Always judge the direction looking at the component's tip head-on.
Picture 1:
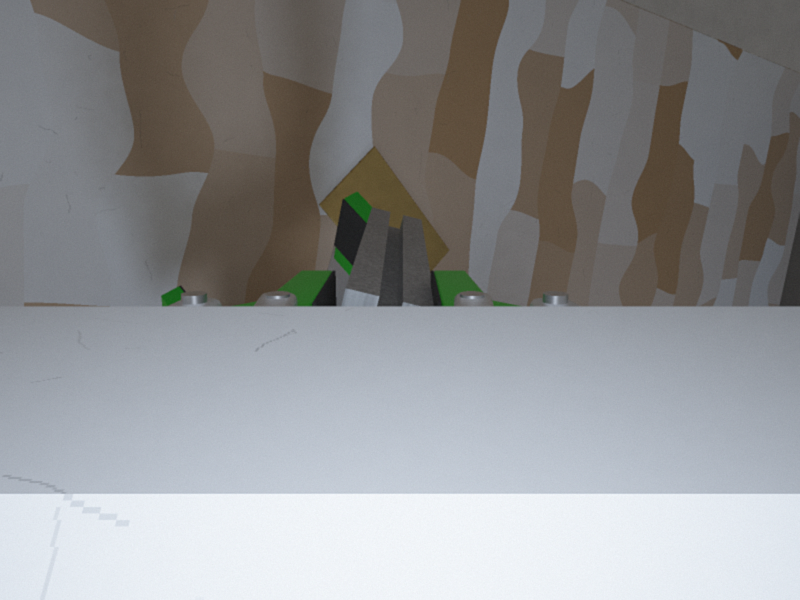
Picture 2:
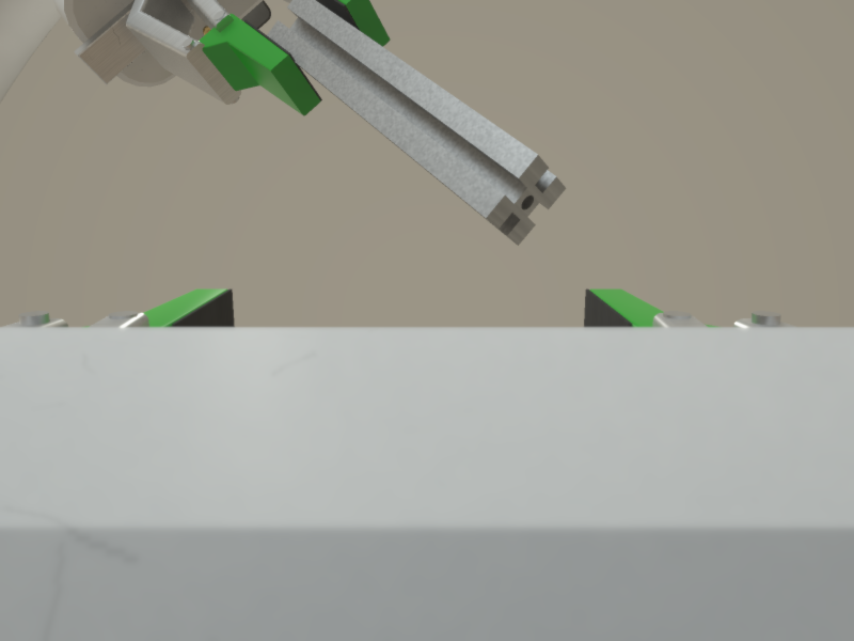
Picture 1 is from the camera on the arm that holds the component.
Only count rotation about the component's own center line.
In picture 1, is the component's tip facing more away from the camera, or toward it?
away
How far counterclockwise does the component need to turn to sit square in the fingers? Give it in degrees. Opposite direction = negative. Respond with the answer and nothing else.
-14
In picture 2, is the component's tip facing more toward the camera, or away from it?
toward
